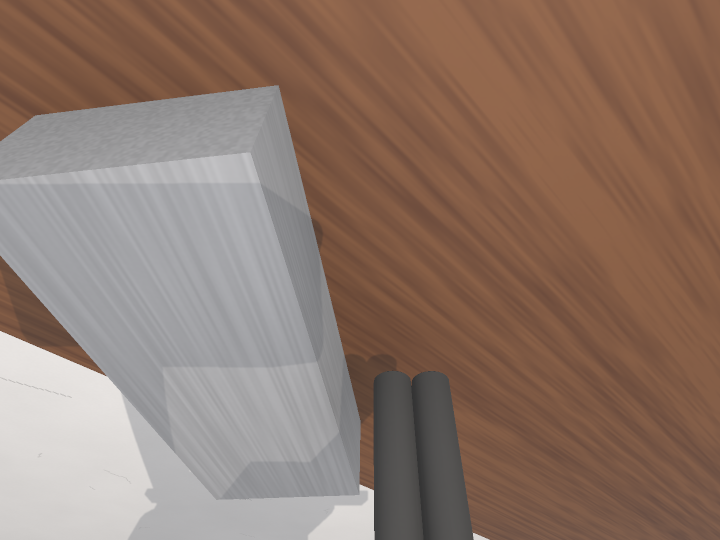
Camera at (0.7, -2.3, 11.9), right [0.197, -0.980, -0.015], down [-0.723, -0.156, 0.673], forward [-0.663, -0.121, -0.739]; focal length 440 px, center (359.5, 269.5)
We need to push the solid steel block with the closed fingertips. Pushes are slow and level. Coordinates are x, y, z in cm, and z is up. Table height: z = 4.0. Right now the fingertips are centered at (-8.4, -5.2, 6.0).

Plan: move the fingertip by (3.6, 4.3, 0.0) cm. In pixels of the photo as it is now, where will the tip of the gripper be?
(228, 256)

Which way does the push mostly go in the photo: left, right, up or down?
left

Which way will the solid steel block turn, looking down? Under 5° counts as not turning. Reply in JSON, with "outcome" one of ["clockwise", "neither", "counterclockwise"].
{"outcome": "counterclockwise"}

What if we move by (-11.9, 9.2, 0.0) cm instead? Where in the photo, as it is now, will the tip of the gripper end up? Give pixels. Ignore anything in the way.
(105, 527)

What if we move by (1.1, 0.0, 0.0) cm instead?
(420, 367)

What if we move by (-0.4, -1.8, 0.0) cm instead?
(475, 411)

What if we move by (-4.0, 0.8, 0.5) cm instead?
(346, 478)

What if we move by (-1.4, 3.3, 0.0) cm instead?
(268, 409)
